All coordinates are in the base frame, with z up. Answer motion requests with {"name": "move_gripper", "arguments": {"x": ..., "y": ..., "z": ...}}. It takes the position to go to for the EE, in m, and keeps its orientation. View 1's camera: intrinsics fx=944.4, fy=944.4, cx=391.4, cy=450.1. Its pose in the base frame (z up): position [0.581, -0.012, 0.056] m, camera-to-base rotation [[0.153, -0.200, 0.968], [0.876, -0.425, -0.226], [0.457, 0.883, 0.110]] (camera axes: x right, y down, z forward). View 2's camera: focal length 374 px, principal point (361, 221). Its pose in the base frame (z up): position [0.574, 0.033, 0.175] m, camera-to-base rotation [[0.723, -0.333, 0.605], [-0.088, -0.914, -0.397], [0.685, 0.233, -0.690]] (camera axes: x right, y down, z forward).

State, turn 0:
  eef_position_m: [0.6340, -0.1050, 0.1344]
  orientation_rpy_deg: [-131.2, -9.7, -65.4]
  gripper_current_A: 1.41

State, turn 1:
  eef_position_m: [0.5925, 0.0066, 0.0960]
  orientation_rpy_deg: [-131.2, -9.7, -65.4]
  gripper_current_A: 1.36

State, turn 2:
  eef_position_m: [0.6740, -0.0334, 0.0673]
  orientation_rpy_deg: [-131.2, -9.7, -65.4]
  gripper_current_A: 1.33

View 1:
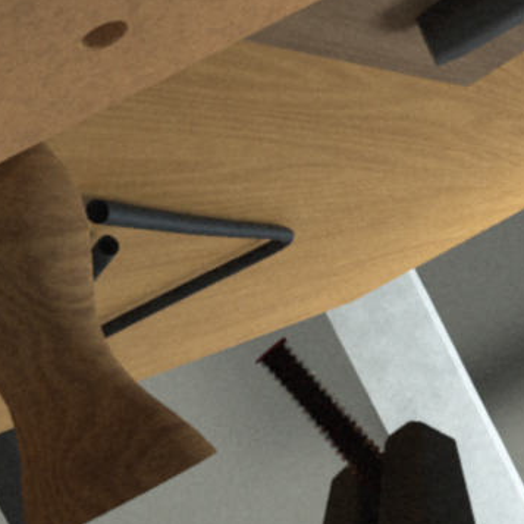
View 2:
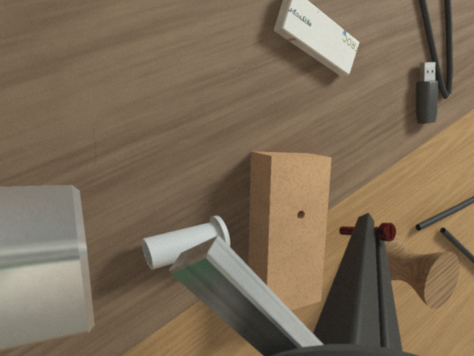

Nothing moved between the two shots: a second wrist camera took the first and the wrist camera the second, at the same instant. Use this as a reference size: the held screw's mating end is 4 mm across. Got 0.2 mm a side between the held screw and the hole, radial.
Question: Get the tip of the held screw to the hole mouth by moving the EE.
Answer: {"name": "move_gripper", "arguments": {"x": 0.6740, "y": -0.0334, "z": 0.0348}}
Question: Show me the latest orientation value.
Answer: [-131.2, -9.7, -65.4]
